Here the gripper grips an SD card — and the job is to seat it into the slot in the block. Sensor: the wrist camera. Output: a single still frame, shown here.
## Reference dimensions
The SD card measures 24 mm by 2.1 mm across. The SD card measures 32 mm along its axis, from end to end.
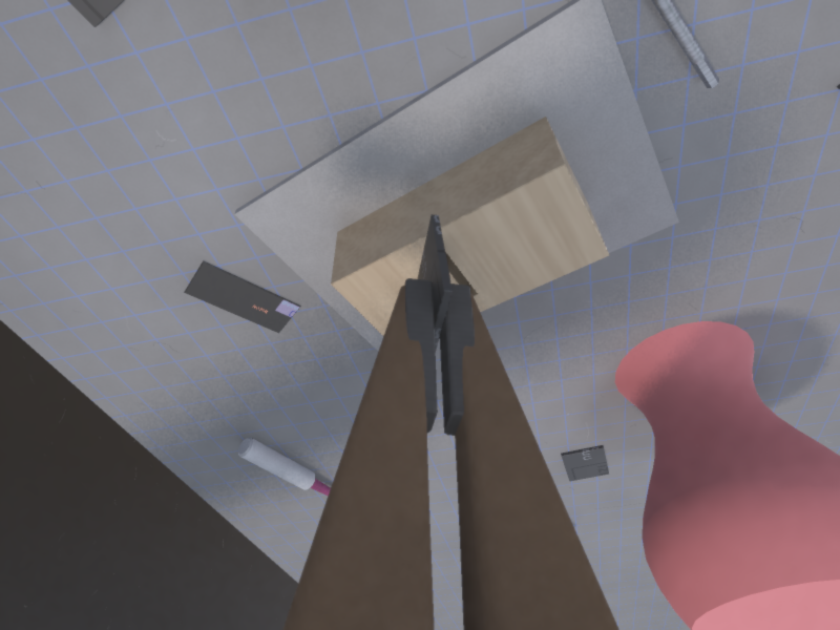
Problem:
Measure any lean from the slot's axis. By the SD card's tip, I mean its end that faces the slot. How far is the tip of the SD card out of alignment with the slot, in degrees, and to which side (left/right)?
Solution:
3.2 degrees, left
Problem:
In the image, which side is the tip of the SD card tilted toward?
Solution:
Left
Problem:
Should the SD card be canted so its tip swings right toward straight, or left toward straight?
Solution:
Right
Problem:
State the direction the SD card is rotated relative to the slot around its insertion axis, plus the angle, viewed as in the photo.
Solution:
clockwise, 41.9°
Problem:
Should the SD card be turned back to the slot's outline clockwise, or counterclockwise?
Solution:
counterclockwise
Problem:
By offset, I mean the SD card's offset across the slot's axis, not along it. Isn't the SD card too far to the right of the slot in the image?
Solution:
No
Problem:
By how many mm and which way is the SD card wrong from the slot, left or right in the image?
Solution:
8 mm left
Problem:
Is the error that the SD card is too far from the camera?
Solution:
No
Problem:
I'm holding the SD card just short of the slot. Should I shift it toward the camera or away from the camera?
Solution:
I should shift it away from the camera.
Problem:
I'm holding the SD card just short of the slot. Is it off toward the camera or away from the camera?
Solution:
It's off toward the camera.
